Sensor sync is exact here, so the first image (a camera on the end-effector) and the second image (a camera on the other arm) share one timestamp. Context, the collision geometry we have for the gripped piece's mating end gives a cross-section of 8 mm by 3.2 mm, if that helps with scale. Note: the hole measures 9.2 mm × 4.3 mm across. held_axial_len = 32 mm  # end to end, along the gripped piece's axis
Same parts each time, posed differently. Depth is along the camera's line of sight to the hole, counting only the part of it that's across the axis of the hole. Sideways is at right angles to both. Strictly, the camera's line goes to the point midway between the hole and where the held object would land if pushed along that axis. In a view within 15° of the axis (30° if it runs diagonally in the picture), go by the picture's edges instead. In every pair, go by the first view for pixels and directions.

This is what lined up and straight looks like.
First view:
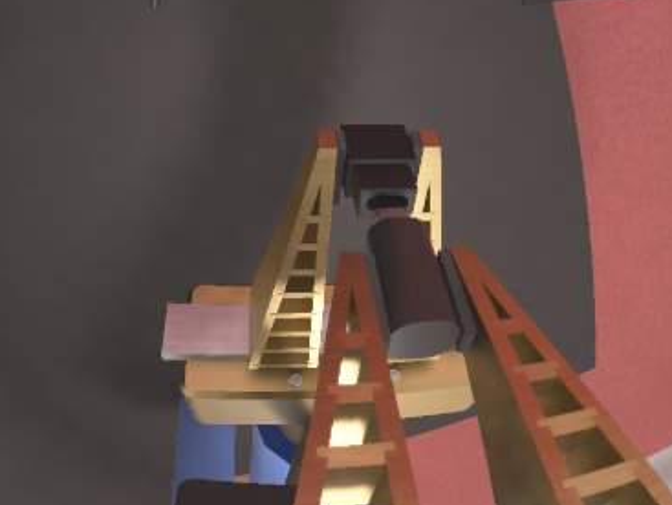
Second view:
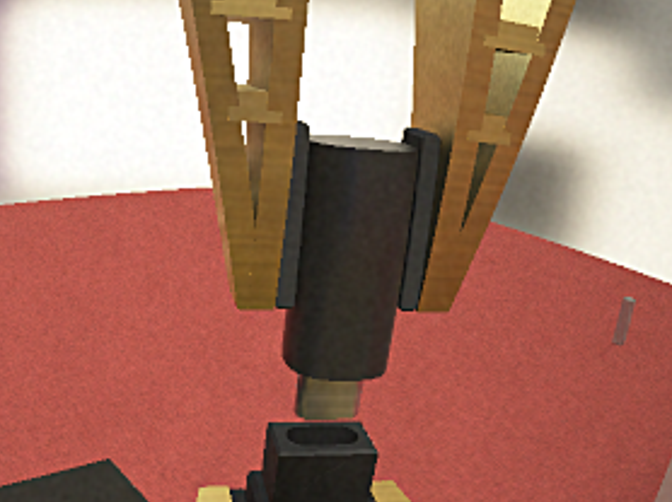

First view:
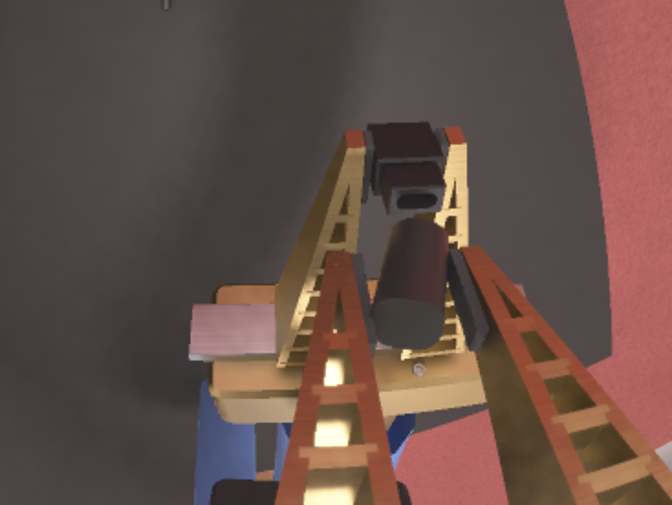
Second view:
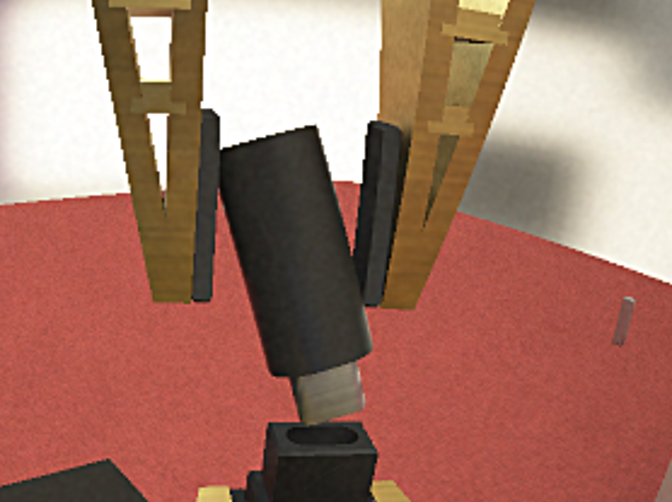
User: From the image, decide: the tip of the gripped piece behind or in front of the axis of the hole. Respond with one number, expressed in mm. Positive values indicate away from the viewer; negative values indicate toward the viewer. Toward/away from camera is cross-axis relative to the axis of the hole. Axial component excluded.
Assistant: +2.5

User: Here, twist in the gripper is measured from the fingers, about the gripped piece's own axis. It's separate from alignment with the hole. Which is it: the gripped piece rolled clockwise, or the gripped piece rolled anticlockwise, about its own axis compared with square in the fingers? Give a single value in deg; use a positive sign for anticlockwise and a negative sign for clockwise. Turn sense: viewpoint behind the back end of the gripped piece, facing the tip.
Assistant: -2

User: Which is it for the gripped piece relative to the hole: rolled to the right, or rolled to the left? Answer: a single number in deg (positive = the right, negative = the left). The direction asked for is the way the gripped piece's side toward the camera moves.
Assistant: +2

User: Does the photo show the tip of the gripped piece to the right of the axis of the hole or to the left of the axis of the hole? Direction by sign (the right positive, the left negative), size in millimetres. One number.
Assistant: -0.9

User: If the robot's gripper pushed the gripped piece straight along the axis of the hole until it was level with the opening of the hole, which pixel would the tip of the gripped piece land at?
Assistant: (415, 210)

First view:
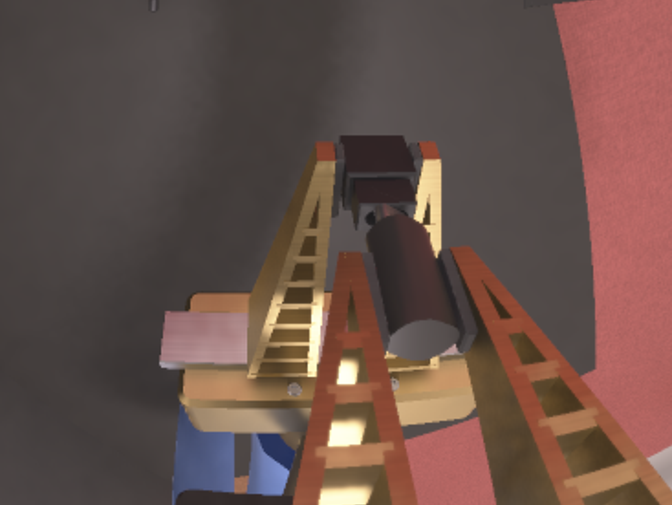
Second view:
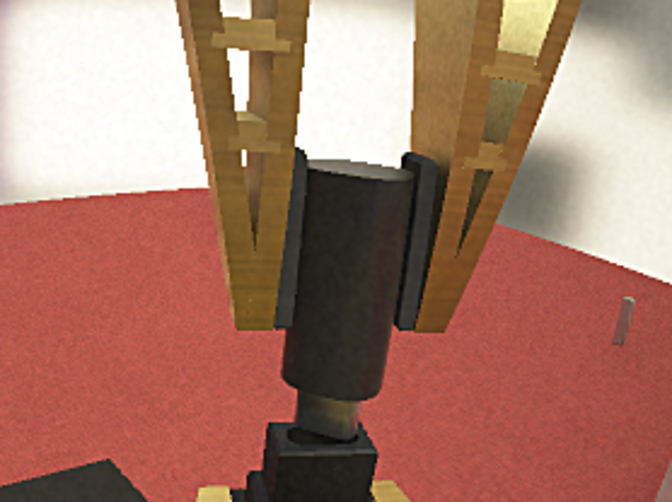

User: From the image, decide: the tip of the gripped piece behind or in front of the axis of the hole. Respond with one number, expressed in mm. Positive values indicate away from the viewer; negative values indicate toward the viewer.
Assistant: -1.1

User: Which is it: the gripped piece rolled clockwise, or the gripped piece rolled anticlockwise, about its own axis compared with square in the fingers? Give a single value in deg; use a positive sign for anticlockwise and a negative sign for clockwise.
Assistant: -32

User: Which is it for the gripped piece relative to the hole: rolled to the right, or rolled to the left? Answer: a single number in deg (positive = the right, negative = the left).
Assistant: +32

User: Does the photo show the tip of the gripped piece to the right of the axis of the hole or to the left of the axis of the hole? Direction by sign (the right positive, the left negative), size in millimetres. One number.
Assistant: +1.0

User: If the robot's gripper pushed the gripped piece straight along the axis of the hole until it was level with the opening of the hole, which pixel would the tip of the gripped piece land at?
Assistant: (390, 213)

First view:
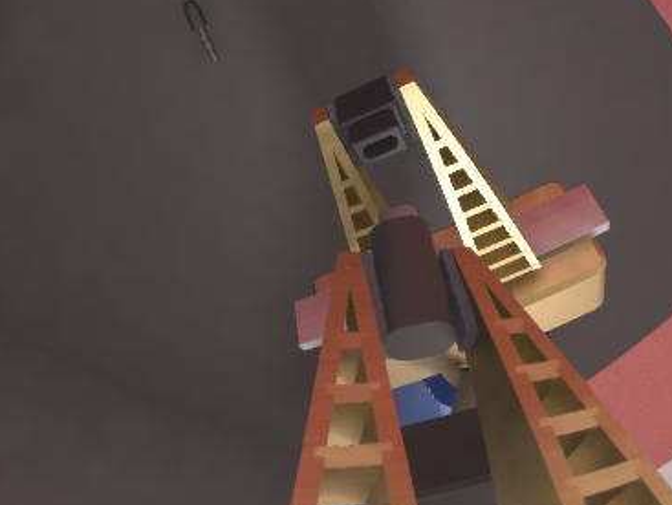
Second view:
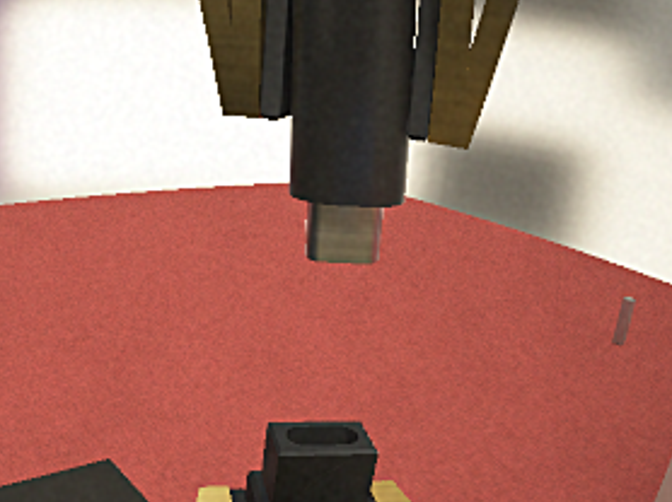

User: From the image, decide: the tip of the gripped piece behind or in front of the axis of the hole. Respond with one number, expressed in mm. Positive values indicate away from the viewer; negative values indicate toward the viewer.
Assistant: +1.2

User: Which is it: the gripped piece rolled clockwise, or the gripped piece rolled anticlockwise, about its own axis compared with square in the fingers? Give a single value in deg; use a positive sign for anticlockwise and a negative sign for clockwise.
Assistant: +16

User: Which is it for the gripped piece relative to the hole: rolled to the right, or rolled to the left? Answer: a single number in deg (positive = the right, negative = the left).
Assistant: +11

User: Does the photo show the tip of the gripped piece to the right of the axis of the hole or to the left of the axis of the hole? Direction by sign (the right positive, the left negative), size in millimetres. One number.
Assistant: -0.8

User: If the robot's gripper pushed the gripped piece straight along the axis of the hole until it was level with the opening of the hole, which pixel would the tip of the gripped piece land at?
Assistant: (378, 152)

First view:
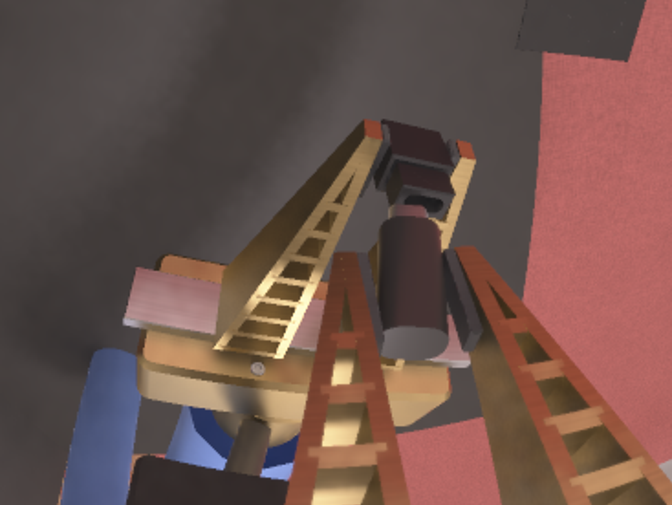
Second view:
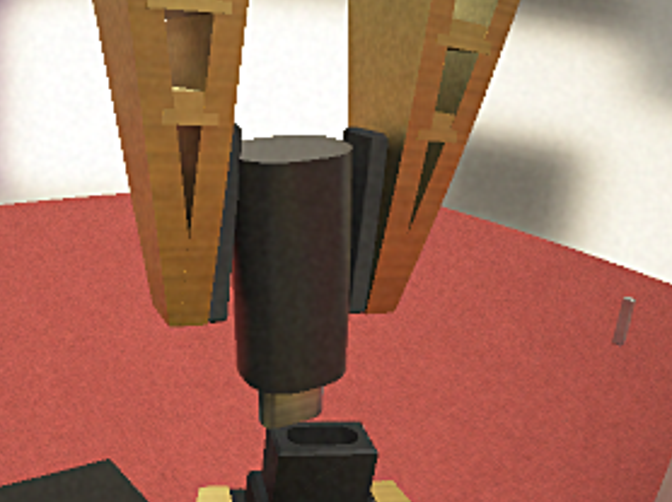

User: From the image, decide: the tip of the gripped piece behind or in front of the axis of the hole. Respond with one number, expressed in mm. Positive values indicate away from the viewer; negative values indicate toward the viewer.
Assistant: -2.4

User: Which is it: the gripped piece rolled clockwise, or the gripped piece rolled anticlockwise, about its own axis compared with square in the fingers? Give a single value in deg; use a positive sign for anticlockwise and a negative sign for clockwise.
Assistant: 0

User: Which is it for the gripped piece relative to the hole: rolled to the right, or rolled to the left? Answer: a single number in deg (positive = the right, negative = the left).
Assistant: -14

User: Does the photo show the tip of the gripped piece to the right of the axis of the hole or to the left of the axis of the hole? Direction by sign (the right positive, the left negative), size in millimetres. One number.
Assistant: -3.6

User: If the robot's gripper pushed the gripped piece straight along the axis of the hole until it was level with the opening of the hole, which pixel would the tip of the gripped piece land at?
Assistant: (405, 201)
